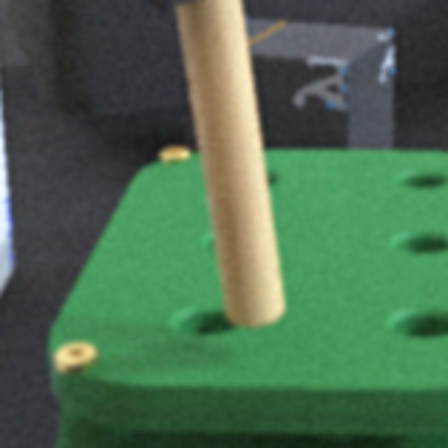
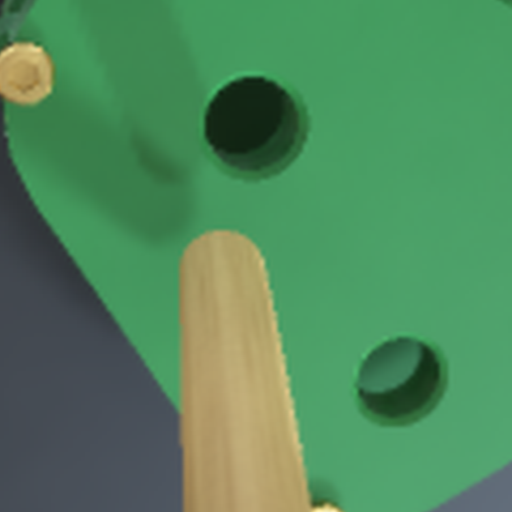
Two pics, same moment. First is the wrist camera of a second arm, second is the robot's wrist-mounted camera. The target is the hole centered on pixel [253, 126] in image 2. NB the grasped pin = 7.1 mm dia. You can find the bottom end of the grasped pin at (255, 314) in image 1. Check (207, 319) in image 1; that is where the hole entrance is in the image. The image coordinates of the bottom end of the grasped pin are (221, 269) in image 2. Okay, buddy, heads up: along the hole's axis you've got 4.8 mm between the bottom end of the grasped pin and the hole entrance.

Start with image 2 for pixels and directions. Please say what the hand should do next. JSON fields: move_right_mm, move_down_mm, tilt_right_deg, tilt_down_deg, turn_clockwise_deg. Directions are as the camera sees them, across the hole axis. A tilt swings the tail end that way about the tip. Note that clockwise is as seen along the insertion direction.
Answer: {"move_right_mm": 2.7, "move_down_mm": -11.0, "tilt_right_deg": 9, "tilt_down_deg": 0, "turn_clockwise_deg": 0}
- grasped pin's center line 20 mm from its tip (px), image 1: (233, 169)
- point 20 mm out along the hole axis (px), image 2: (316, 198)
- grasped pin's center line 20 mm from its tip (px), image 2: (233, 371)
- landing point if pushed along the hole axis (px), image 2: (211, 249)
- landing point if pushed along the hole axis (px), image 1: (256, 349)
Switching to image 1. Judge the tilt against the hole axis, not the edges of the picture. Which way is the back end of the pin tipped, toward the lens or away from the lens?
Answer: Toward the lens
